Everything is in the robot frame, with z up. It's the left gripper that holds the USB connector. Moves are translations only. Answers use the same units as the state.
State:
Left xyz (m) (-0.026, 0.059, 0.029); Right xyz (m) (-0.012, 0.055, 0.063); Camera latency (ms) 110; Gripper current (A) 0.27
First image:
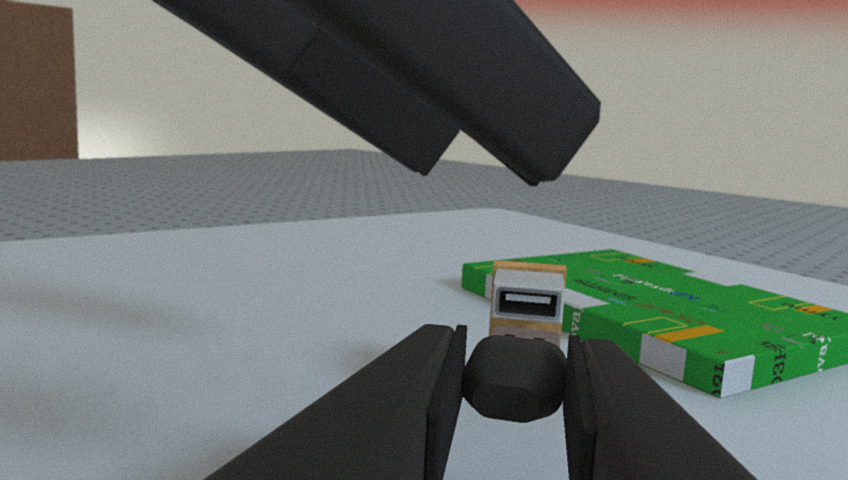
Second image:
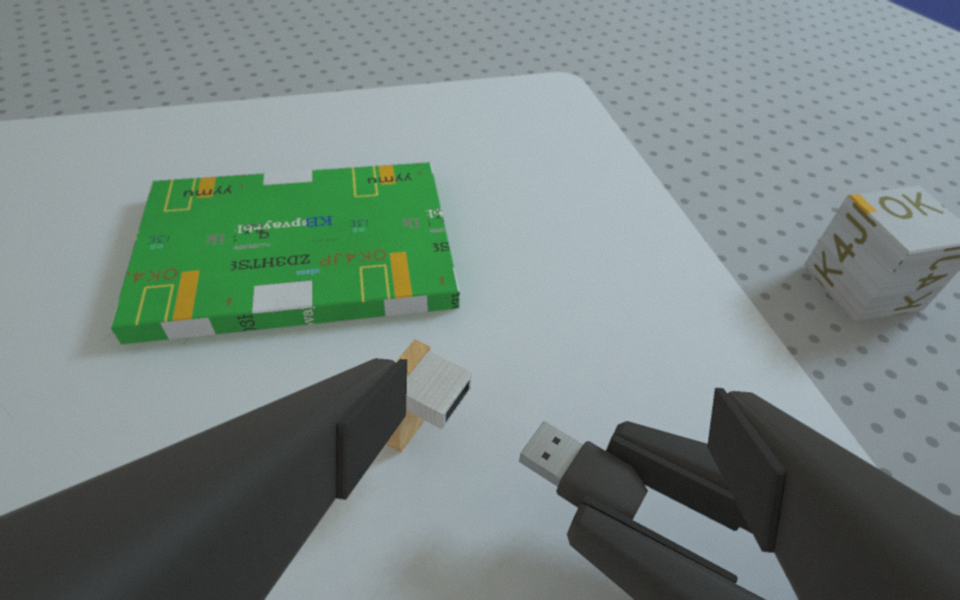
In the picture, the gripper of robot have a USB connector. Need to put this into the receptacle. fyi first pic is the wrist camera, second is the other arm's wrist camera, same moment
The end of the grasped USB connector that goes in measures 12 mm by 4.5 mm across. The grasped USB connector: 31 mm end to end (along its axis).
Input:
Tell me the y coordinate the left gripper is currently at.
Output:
0.059 m
